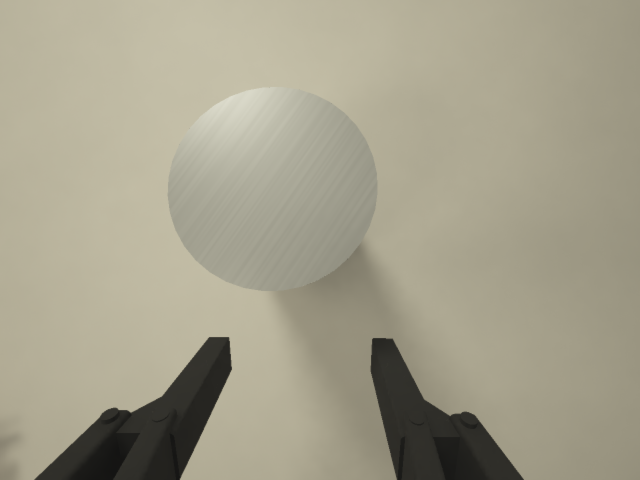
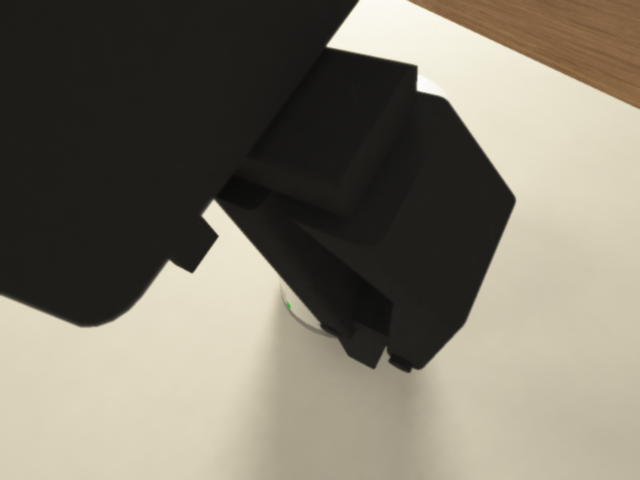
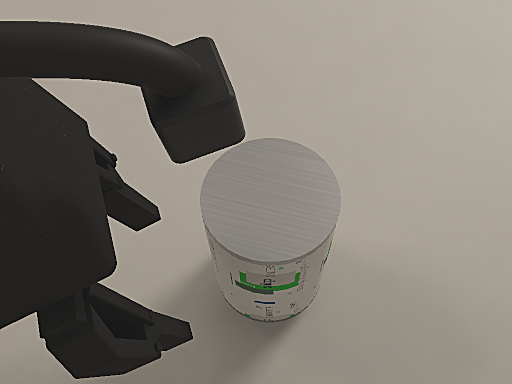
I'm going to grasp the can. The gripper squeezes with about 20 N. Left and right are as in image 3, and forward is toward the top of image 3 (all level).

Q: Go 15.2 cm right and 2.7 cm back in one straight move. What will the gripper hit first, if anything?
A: The can
